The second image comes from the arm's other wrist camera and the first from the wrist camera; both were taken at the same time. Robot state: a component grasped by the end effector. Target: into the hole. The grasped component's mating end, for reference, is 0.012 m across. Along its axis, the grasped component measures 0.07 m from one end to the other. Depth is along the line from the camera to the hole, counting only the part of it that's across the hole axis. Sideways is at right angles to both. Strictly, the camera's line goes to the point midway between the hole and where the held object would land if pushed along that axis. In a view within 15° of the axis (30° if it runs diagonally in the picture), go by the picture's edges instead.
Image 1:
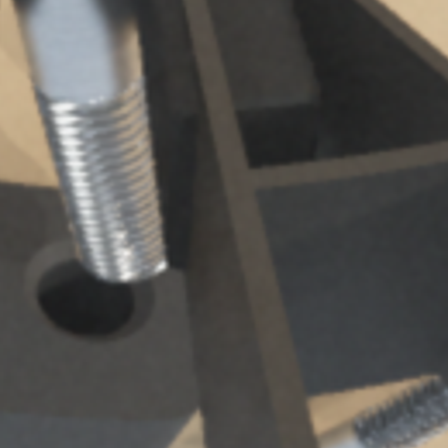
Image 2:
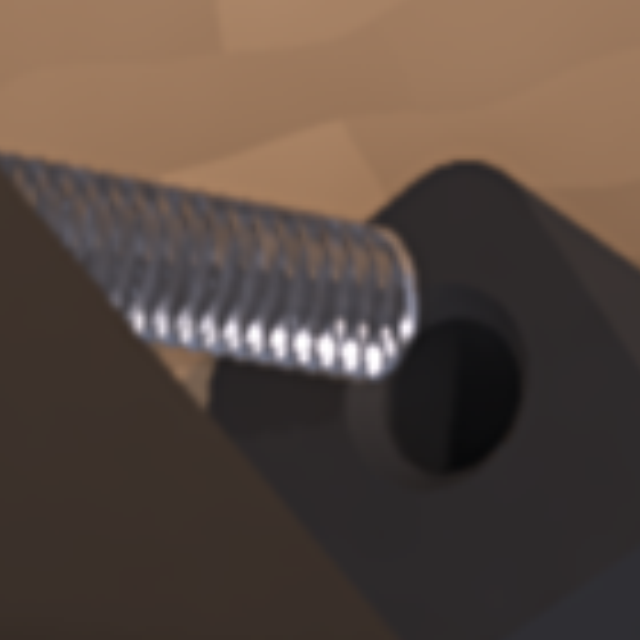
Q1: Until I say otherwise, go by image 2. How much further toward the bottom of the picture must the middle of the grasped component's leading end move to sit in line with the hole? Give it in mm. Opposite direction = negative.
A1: 3
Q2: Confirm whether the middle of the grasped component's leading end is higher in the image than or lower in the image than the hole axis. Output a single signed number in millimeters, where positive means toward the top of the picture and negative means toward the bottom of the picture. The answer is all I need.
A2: 3
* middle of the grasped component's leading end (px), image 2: (372, 302)
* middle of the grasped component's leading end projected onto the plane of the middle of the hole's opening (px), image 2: (449, 352)
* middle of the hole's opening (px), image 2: (432, 383)
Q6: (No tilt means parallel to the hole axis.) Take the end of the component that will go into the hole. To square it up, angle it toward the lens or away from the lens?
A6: Away from the lens
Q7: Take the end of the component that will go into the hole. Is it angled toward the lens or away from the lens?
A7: Toward the lens
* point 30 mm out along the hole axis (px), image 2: (161, 211)
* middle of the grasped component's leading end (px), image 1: (127, 245)
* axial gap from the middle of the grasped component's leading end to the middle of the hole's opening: 9 mm
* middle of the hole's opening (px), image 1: (89, 289)
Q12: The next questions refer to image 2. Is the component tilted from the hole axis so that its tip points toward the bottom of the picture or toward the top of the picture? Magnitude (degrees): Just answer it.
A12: up, 20 degrees
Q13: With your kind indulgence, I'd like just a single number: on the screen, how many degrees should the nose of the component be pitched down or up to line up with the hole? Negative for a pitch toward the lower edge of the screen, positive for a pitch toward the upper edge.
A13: -20°
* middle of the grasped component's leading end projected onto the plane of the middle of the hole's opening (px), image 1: (108, 282)
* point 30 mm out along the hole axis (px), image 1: (156, 149)
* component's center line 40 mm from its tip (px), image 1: (82, 34)
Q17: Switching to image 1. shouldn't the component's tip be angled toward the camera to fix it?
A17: yes
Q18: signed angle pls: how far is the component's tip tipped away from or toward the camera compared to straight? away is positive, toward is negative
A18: +10°
